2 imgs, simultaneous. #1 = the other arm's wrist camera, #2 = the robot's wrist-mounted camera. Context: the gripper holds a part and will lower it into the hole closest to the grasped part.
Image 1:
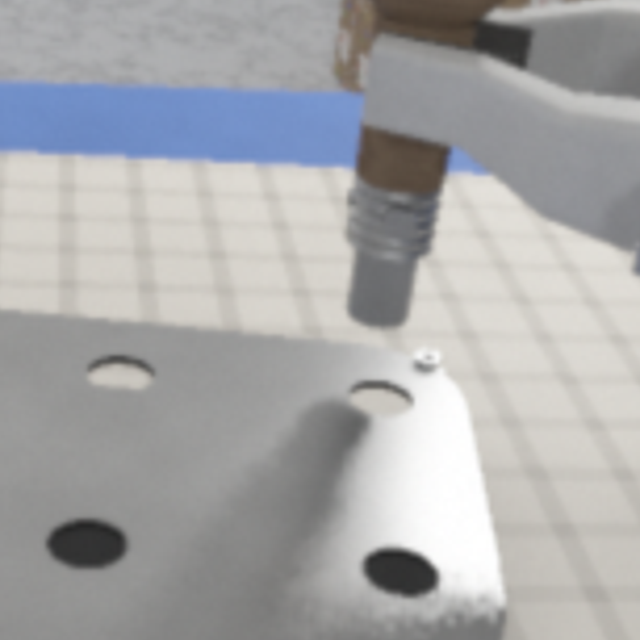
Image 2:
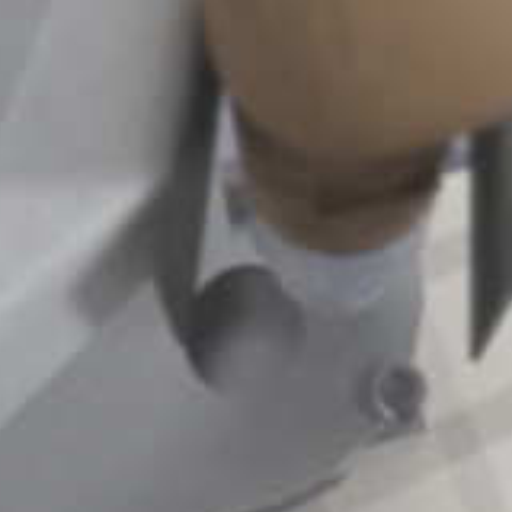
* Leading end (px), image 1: (377, 314)
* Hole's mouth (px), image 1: (381, 397)
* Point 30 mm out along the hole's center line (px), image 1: (407, 247)
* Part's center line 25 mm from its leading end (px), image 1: (397, 187)
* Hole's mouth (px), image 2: (244, 328)
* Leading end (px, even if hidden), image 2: (335, 250)
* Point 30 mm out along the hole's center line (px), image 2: (227, 240)
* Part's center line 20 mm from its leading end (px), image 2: (341, 179)
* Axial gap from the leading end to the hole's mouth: 12 mm
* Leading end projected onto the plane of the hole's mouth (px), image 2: (333, 282)
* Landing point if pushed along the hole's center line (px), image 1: (368, 369)

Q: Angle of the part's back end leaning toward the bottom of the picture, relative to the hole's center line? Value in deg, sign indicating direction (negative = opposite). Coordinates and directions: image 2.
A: 0

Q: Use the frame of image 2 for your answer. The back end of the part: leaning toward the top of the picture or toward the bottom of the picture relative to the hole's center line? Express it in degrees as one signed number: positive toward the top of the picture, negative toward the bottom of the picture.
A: 0

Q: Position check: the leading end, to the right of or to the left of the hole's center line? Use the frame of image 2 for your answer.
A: Right

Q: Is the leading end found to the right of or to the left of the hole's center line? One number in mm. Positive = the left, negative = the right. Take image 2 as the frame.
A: -9

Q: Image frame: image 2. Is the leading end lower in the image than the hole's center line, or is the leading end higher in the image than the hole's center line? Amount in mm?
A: 4 mm higher

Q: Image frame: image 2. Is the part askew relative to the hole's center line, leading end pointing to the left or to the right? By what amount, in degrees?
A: 0°
